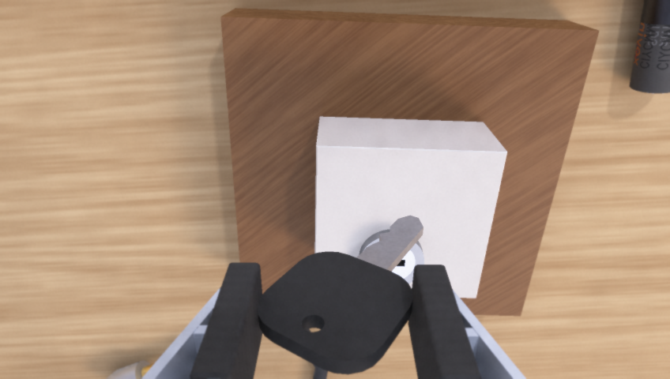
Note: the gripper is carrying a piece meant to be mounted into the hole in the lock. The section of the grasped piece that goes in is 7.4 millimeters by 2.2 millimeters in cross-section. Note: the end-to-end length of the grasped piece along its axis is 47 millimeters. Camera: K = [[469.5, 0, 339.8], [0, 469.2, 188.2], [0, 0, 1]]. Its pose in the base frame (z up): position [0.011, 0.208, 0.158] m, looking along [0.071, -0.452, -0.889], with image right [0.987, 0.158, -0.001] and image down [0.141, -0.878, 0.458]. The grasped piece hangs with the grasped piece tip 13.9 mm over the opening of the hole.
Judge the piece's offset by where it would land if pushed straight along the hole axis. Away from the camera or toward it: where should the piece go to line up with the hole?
Away from it
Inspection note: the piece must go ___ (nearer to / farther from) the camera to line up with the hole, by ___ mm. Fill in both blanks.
Farther from, 21 mm
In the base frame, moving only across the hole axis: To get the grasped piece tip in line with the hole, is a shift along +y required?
no
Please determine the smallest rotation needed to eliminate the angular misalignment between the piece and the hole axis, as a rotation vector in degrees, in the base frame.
[-7, 32, 0]
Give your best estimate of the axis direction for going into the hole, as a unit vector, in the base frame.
[0.00, 0.00, -1.00]
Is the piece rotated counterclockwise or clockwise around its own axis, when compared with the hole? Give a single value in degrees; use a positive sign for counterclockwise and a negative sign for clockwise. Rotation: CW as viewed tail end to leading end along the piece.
1
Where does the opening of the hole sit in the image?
[391, 262]
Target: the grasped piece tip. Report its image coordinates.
[414, 220]
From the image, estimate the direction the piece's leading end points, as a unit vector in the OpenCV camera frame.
[0.54, -0.41, 0.74]
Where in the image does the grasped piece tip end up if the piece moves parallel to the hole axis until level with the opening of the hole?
[406, 193]
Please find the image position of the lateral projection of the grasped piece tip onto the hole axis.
[397, 294]
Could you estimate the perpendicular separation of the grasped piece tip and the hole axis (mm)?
23 mm
